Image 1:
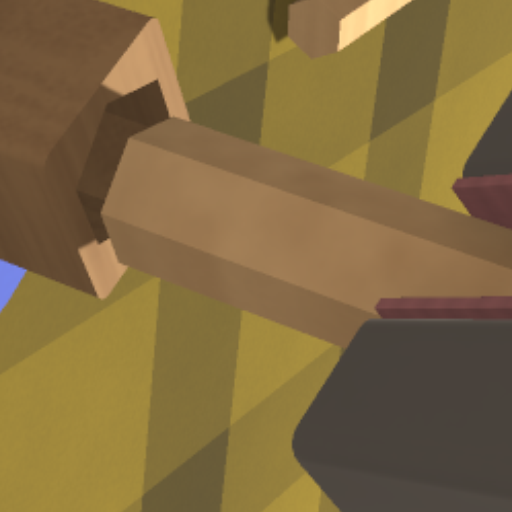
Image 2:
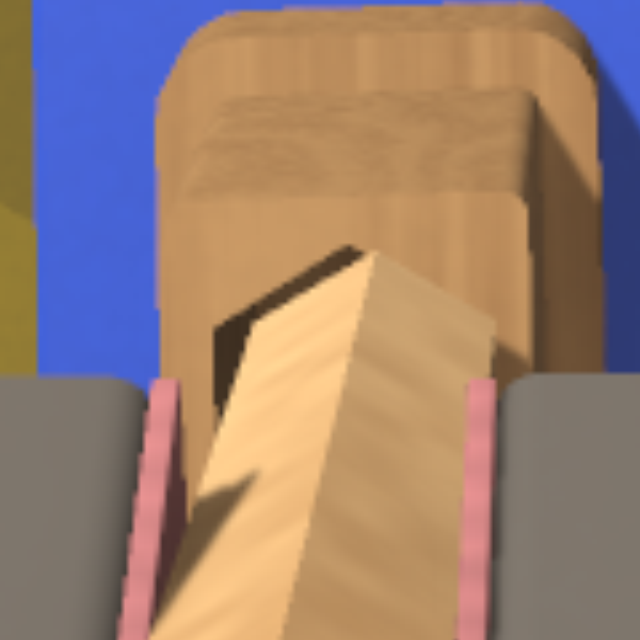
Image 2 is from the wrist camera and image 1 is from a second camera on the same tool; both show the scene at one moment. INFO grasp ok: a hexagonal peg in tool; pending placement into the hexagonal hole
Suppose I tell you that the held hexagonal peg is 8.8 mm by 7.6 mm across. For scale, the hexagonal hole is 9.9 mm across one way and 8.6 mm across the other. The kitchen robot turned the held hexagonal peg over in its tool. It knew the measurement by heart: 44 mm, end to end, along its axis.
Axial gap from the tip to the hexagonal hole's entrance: 2 mm
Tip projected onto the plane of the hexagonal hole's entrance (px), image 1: [122, 181]
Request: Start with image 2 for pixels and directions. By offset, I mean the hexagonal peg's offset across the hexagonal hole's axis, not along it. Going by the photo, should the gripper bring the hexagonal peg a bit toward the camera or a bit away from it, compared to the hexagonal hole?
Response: A bit away from the camera, 1 mm.
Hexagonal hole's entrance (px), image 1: [128, 162]
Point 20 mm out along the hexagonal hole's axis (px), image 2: [304, 600]
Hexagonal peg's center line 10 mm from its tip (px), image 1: [299, 244]
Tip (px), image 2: [374, 393]
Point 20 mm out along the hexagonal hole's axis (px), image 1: [443, 273]
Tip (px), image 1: [146, 189]
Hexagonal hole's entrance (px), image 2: [350, 403]
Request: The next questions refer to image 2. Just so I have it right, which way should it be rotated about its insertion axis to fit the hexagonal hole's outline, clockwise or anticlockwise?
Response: Anticlockwise
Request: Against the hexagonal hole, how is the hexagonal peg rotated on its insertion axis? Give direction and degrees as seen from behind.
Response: Clockwise 1.6°
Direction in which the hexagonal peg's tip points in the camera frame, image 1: [-0.86, -0.32, 0.40]
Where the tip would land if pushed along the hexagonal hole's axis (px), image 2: [377, 380]
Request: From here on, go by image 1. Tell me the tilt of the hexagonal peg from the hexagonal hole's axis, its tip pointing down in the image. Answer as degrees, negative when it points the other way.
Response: 0.0
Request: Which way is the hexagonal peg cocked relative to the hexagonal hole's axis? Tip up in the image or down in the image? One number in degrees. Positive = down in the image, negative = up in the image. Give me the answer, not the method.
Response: 0.0
